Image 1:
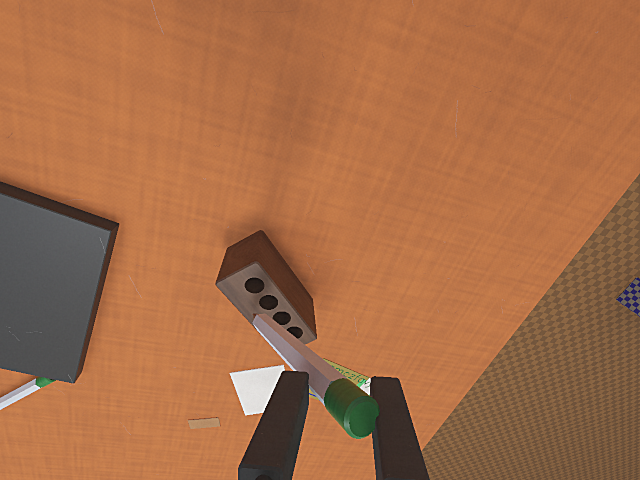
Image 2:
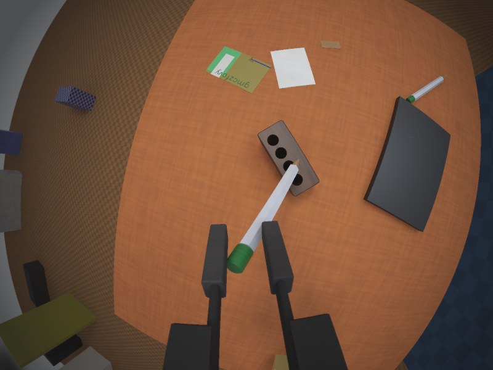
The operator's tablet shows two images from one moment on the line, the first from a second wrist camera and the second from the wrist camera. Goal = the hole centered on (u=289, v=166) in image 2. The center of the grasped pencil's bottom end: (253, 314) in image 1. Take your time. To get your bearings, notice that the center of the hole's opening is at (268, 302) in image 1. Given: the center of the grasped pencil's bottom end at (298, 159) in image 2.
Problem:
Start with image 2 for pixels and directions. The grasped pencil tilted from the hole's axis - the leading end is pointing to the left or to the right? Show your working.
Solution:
Leading end at (298, 159)
50 mm back along its center line: (285, 182)
If it were straight, that would be at (304, 152)
The difference has a component of 18.1 px to the left
At about 1.21 px/mm, that's 18.1 / 1.21 = 15.0 mm
Its tail end leans asin(15.0 / 50) = 17° that way, so its leading end points to the right
So: right
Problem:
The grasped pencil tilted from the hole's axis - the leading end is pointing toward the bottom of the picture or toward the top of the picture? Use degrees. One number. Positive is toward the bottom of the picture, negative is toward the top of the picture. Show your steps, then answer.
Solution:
Leading end at (298, 159)
50 mm back along its center line: (285, 182)
If it were straight, that would be at (304, 152)
The difference has a component of 29.1 px toward the bottom of the picture
At about 1.22 px/mm, that's 29.1 / 1.22 = 23.9 mm
Its tail end leans asin(23.9 / 50) = 29° that way, so its leading end points toward the top of the picture
So: -29
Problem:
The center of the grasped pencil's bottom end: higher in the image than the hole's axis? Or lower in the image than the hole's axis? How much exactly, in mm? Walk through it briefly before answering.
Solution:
Leading end at (298, 159), hole at (289, 166)
Gap along the axis ≈ 3.6 mm
Pushed straight in, it lands at (298, 160)
Its miss has a component of 6.2 px toward the top of the picture
Scale that way ≈ 0.94 px/mm
Offset = 6.2 / 0.94 = 6.6 mm
So: 6.6 mm higher
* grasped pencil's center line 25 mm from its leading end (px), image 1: (261, 322)
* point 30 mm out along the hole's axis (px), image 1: (266, 335)
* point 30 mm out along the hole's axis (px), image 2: (290, 163)
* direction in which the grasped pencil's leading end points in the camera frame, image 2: [0.43, -0.48, 0.76]
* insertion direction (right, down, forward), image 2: [0.16, -0.01, 0.99]
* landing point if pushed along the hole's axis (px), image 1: (254, 310)
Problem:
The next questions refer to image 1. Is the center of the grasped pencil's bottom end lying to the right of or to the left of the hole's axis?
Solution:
left
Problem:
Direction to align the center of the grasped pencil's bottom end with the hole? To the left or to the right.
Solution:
right
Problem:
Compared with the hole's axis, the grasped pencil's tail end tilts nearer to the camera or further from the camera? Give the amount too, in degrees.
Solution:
32° nearer
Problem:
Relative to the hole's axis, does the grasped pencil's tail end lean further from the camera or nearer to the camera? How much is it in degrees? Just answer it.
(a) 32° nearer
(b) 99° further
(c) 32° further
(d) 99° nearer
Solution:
a
